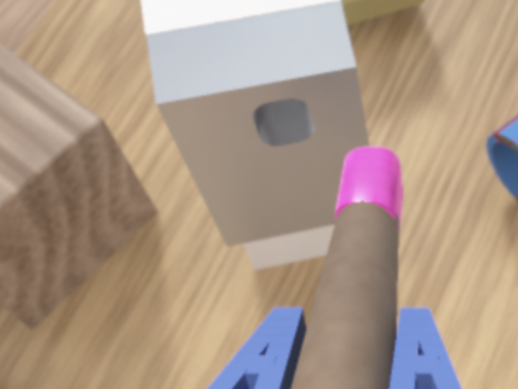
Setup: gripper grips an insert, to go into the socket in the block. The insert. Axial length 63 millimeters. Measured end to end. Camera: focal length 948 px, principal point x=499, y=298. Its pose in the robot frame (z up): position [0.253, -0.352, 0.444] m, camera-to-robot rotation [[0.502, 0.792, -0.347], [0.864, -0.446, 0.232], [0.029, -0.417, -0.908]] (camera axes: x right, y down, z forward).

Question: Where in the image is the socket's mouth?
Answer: x=284, y=123

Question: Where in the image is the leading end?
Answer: x=374, y=176

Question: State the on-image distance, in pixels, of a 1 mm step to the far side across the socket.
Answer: 3.1

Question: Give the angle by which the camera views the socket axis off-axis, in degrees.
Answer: 53.7

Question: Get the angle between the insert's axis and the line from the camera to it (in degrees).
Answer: 37.7

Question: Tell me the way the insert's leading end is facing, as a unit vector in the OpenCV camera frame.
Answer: [-0.01, -0.70, 0.71]

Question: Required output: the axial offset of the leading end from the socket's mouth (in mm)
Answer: 20

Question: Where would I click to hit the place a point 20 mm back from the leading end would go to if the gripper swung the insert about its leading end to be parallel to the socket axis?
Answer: x=397, y=272

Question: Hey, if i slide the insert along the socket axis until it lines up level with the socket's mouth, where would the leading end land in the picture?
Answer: x=354, y=89

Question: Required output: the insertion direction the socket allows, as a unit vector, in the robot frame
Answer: [-0.96, 0.27, 0.00]

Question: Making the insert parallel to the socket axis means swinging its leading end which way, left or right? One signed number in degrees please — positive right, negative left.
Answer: -13.9

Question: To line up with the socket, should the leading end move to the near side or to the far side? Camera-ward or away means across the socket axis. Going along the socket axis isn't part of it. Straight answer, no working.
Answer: Far side

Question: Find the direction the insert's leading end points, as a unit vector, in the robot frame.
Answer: [-0.81, 0.47, -0.36]

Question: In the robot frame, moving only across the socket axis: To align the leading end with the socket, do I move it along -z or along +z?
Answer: -z

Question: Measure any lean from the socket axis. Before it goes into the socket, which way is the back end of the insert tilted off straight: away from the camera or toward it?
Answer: The back end is tilted 21.3° toward the camera.

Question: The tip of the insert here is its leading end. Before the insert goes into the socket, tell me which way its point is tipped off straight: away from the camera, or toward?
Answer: Away
